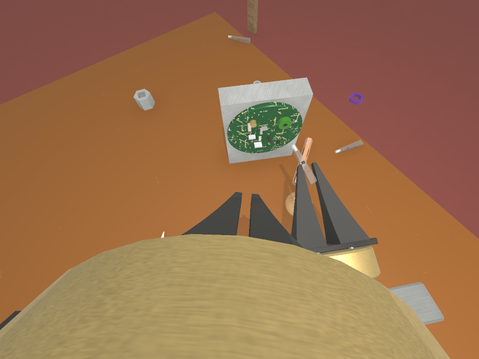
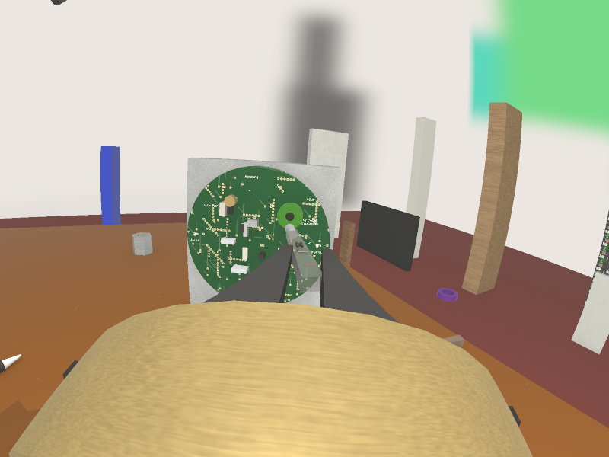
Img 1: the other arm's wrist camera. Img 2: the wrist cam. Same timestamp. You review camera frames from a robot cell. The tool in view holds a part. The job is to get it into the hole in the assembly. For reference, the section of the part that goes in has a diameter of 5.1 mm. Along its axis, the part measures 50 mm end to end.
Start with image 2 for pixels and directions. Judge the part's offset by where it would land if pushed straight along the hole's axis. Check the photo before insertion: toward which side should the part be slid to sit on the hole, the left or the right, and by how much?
The left, 2.5 mm
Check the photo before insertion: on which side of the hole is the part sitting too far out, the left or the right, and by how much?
The right, 2.5 mm
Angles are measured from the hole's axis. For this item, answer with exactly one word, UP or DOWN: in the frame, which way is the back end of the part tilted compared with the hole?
DOWN
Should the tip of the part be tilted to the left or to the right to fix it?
The tip should be tilted to the right.
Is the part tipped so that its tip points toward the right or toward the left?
Its tip points toward the left.
